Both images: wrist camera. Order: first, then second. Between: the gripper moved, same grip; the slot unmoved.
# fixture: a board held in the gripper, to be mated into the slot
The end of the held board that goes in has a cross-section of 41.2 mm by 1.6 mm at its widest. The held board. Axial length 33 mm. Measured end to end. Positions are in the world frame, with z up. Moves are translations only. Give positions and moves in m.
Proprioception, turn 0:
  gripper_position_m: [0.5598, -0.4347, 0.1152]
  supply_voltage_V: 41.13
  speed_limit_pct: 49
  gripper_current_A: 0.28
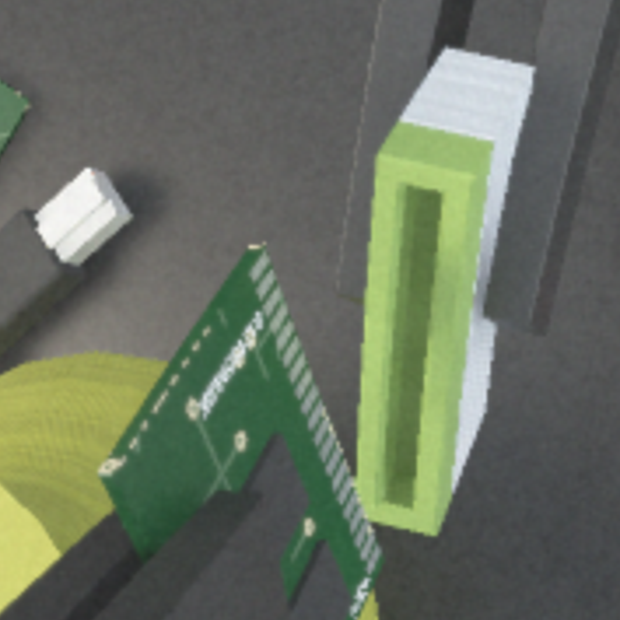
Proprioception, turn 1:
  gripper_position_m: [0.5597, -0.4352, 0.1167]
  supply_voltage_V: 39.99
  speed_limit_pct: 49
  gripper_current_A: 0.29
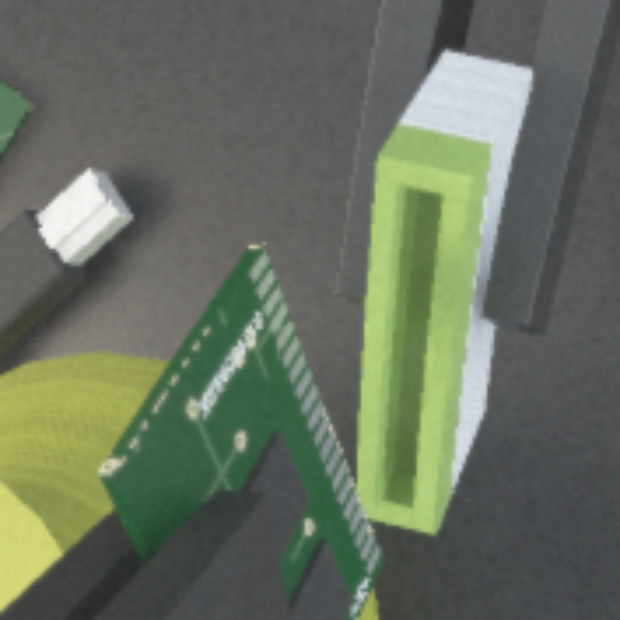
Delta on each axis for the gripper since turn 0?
[-0.0001, -0.0005, 0.0015]
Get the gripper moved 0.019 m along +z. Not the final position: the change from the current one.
[0.0000, 0.0000, 0.0190]
